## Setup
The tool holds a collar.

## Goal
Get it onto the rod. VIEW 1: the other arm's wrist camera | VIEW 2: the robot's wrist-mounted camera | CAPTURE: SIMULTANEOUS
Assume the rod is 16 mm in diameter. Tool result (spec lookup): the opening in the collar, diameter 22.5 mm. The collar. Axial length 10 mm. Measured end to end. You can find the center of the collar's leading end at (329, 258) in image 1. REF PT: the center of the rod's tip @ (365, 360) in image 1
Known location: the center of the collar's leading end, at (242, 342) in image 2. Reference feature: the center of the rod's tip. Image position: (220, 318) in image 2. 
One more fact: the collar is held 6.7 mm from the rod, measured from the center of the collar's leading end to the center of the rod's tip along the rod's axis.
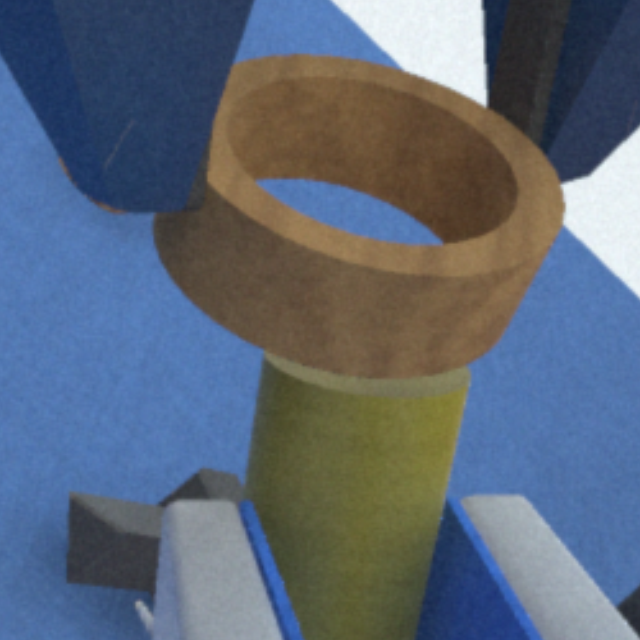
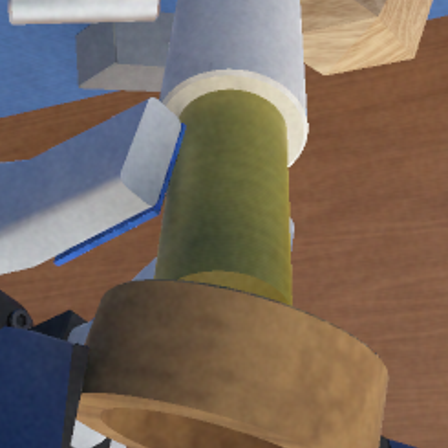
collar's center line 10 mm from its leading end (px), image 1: (370, 154)
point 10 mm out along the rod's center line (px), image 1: (387, 239)
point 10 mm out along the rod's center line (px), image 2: (215, 404)
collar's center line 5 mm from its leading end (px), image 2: (229, 394)
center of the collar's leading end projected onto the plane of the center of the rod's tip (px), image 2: (243, 286)
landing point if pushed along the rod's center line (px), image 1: (316, 336)
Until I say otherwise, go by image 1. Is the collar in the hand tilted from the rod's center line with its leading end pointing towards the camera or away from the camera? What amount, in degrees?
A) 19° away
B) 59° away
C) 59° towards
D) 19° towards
A
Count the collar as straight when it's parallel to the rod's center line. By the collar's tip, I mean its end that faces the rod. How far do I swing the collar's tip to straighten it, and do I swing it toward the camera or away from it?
19°, toward the camera
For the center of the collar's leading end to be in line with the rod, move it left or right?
right
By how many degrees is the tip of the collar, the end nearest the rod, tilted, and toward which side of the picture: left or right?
11° to the left
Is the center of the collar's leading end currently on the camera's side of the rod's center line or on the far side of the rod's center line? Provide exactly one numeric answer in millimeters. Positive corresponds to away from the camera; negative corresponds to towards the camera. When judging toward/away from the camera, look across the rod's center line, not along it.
4
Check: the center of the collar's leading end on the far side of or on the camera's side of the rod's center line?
far side
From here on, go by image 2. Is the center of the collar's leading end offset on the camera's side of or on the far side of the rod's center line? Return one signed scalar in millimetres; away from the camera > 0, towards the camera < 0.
-6
